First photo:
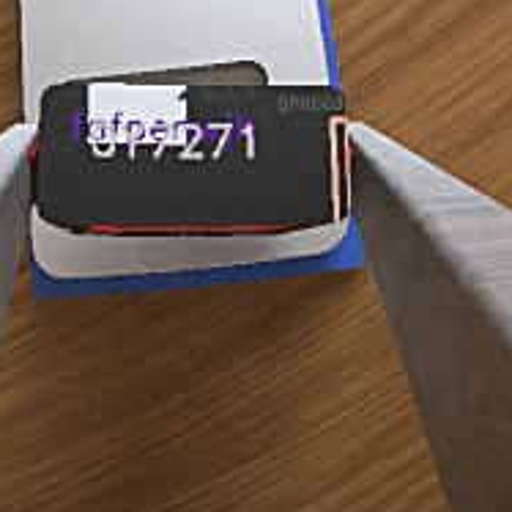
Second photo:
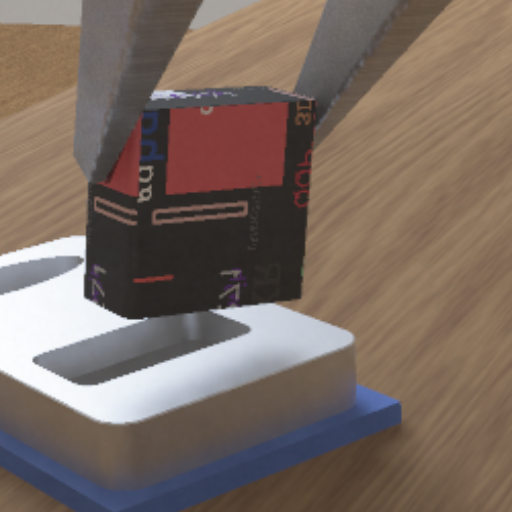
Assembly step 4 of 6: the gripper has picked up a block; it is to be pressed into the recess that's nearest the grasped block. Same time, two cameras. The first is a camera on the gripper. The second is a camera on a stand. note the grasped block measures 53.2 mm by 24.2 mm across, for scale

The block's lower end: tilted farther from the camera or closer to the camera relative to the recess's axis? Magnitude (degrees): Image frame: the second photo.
closer, 5°

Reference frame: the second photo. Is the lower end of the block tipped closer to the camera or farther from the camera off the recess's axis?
closer

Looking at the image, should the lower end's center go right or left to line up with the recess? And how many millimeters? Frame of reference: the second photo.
left, 14 mm

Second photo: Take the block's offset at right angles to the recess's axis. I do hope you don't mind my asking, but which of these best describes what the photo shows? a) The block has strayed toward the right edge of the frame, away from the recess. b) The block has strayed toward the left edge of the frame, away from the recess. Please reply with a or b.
a

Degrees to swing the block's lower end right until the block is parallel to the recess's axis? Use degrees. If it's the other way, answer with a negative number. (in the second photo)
+6

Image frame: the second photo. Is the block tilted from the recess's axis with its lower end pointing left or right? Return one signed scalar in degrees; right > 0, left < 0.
-6

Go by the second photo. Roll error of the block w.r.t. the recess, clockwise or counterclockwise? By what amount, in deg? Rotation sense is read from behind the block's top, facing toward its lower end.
clockwise, 5°

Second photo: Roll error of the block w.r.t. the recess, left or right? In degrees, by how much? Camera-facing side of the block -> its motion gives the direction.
left, 5°

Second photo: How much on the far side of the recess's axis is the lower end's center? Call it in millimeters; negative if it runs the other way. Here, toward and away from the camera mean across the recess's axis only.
-13

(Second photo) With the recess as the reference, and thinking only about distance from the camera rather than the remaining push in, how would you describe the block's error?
Closer to the camera than the target
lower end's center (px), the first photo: (178, 185)
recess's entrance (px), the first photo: (163, 122)
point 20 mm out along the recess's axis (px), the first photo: (155, 107)
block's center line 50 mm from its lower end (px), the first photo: (195, 156)
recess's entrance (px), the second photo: (142, 344)
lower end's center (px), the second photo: (193, 297)
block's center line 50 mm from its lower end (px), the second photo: (204, 102)
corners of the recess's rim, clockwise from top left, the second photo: (24, 358), (193, 304), (259, 329), (85, 389)
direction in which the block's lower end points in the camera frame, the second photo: [-0.03, 0.97, 0.25]
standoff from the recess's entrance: 17 mm
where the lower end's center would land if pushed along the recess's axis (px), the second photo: (196, 359)
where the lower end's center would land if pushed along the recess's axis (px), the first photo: (183, 191)
